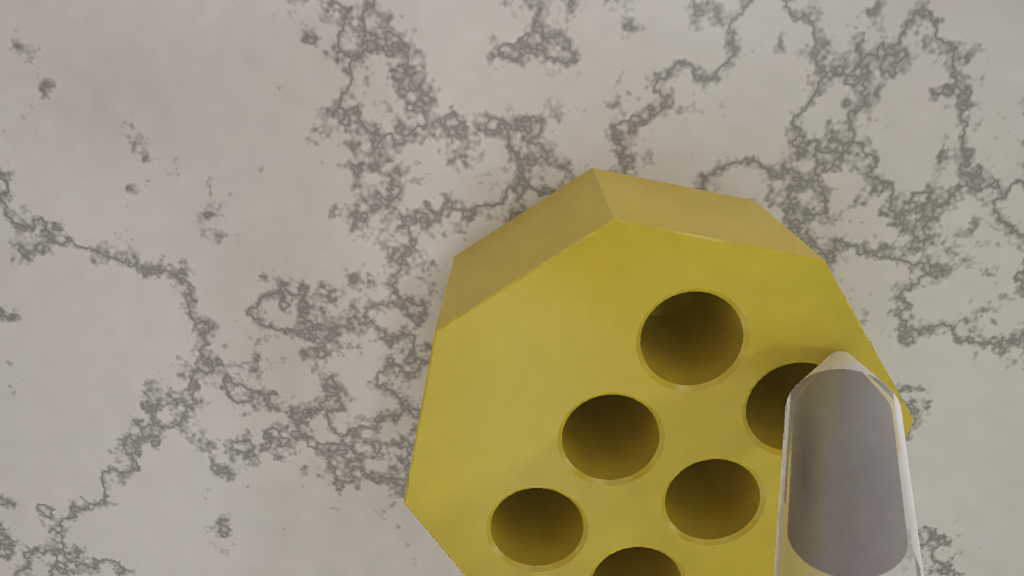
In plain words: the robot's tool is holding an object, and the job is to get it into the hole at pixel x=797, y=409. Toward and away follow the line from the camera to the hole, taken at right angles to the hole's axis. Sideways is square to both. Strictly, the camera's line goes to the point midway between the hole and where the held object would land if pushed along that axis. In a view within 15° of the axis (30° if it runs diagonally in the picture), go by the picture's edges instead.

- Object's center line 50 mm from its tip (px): (844, 503)
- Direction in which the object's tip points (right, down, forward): [0.33, -0.47, 0.82]
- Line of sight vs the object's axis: 32.7 degrees
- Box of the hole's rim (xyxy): [747, 364, 847, 452]
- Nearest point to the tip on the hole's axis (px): (798, 412)
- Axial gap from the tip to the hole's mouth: 1 mm
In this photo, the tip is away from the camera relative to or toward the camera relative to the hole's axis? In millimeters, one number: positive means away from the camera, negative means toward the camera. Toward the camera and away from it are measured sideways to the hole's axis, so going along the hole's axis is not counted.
-5
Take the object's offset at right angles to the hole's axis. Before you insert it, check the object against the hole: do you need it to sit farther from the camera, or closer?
Farther
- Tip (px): (840, 361)
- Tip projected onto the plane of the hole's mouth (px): (838, 359)
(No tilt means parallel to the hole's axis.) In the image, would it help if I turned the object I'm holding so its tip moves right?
No
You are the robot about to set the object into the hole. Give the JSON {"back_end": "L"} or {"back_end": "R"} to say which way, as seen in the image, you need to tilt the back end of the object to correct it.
{"back_end": "R"}
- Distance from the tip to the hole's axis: 16 mm
